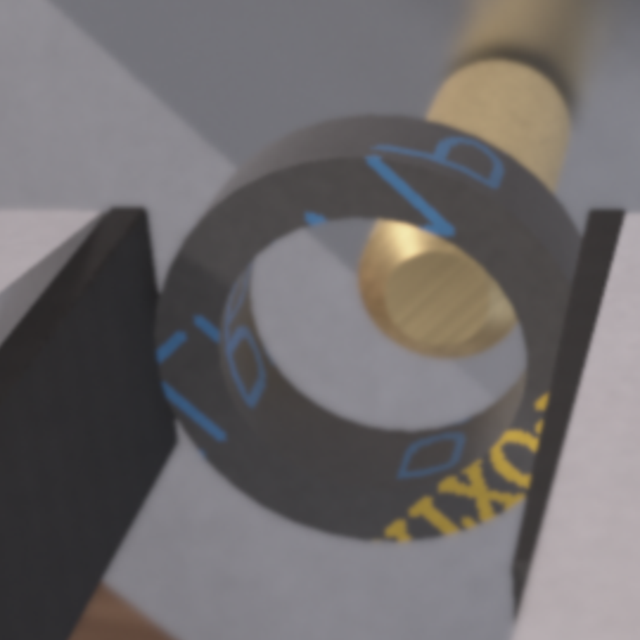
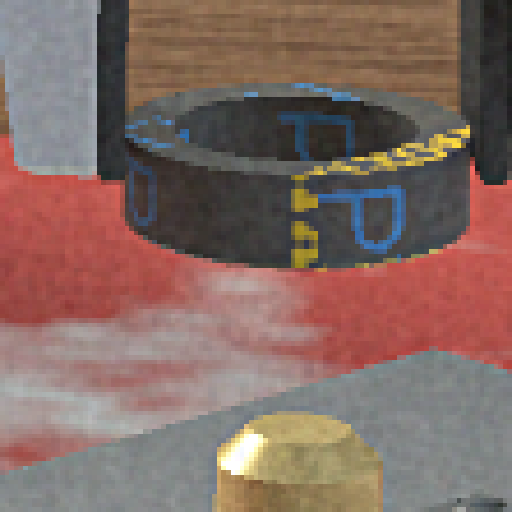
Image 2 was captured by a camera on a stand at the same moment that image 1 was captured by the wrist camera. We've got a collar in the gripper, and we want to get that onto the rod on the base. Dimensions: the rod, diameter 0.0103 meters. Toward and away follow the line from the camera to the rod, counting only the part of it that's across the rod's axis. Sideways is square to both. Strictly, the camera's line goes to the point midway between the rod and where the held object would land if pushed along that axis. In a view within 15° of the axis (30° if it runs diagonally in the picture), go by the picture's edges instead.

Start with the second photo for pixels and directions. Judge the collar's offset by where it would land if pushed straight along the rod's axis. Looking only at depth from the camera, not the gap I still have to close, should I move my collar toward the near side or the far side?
Toward the near side.
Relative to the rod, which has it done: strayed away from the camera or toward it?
away
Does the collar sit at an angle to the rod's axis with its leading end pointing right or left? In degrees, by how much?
0°
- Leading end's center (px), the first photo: (396, 303)
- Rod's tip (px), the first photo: (437, 298)
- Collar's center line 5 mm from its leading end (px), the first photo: (377, 347)
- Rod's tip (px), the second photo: (298, 428)
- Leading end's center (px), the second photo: (295, 221)
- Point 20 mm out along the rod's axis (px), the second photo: (300, 124)
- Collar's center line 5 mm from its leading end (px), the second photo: (295, 146)
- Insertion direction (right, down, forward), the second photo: [0.04, 0.98, 0.18]
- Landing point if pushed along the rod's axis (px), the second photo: (294, 401)
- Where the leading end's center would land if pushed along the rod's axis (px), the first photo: (433, 213)
